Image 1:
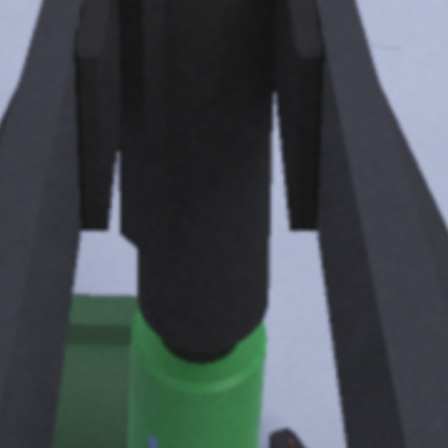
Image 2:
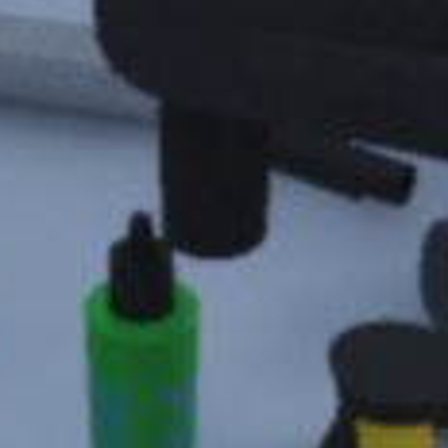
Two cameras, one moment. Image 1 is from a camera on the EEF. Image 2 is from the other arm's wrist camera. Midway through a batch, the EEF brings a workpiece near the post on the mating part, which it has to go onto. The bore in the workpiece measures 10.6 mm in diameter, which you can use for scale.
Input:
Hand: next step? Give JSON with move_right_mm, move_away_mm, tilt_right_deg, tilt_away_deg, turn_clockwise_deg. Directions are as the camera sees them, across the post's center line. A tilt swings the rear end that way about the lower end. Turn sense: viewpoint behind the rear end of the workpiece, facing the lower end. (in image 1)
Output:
{"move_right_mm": -0.2, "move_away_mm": 9.8, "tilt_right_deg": 2, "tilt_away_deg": 0, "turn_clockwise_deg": 0}
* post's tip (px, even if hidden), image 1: (204, 230)
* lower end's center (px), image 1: (203, 297)
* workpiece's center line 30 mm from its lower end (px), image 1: (203, 39)
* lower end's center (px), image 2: (213, 230)
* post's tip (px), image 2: (140, 217)
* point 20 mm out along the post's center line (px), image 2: (139, 72)
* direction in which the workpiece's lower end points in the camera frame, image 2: [0.02, 0.73, 0.69]
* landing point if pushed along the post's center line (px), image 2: (213, 234)
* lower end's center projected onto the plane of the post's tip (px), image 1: (203, 302)
